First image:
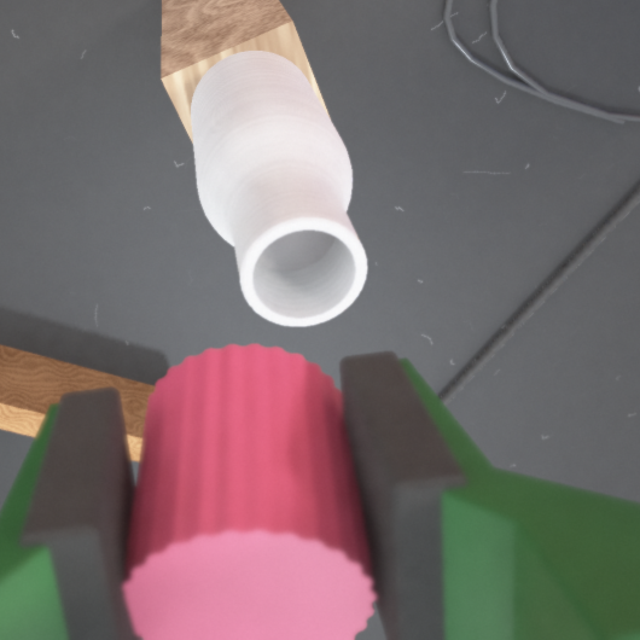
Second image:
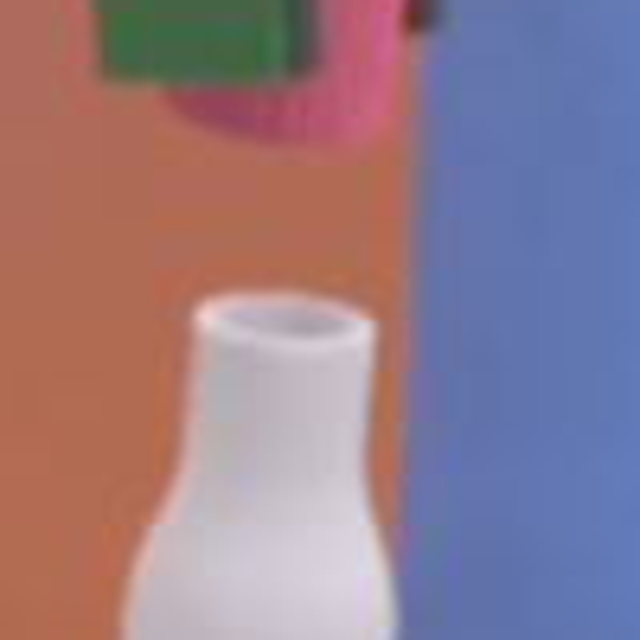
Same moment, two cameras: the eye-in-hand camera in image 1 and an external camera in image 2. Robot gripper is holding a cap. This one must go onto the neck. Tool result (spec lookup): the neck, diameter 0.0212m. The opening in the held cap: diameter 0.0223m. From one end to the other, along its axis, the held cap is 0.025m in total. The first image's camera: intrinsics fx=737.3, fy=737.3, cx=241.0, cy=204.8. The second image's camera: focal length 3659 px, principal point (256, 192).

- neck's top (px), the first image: (304, 275)
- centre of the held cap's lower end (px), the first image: (245, 417)
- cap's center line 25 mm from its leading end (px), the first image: (248, 607)
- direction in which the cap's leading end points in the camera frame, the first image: [0.00, -0.54, 0.84]
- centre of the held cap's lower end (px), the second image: (273, 106)
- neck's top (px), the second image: (284, 319)
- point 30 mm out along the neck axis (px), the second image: (305, 72)
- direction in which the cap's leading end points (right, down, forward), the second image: [-0.11, 0.93, 0.35]
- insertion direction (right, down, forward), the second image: [-0.08, 0.97, 0.23]
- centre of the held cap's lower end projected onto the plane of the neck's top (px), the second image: (254, 346)
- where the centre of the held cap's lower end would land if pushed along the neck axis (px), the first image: (229, 296)
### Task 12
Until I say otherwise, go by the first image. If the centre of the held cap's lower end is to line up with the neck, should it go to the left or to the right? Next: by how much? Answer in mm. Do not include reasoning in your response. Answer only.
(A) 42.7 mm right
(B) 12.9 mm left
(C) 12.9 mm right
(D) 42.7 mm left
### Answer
C
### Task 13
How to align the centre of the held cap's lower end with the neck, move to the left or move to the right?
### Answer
right
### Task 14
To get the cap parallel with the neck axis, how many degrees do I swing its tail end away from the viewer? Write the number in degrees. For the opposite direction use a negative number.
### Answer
-4
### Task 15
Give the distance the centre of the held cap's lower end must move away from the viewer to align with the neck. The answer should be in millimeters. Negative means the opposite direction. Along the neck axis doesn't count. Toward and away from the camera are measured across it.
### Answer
-0.7
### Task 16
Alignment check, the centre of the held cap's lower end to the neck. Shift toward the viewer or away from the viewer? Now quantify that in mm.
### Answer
toward, 0.7 mm
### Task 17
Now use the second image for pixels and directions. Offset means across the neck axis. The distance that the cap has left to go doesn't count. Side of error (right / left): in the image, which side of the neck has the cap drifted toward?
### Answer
Left
